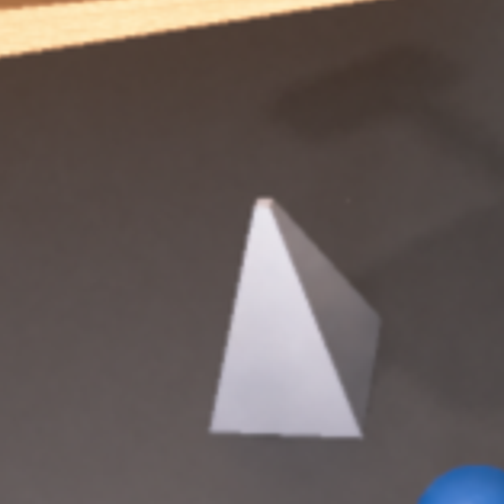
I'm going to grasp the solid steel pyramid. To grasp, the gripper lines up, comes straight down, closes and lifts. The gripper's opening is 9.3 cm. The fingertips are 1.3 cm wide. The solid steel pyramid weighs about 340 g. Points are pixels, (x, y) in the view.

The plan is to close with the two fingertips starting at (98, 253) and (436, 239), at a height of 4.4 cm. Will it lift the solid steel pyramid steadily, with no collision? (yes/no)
yes
